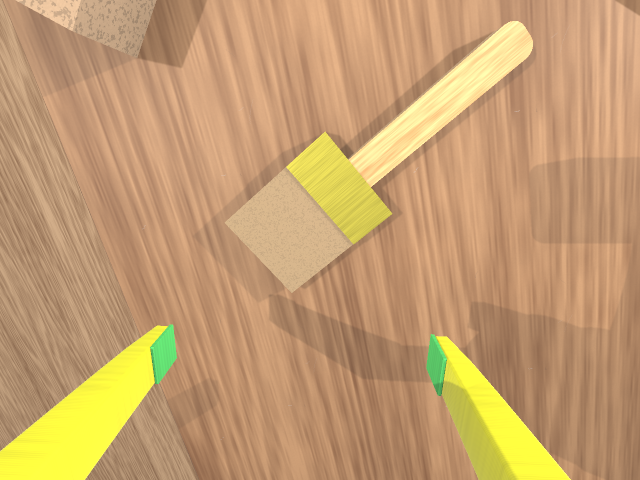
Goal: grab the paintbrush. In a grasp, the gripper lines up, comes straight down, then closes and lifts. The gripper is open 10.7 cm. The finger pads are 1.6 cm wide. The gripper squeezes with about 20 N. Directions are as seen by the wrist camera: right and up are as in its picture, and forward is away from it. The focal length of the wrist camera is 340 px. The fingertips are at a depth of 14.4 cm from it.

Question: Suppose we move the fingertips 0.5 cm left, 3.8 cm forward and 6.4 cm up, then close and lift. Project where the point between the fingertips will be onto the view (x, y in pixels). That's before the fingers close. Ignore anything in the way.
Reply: (296, 203)

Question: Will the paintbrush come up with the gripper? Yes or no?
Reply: Yes

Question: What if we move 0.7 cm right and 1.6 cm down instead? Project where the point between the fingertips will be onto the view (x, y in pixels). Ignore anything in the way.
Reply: (316, 384)

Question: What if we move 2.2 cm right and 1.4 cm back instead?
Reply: (357, 357)
